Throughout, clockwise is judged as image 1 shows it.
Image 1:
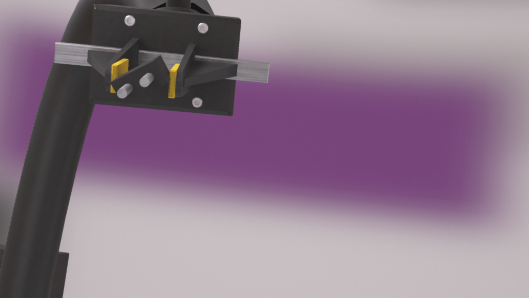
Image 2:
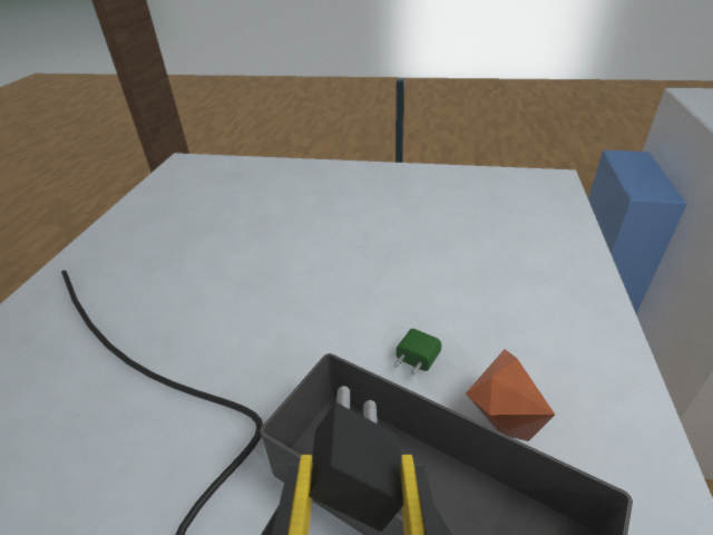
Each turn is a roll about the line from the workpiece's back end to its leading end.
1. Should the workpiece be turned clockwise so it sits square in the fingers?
yes
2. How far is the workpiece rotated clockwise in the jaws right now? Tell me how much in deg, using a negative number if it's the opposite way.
-32
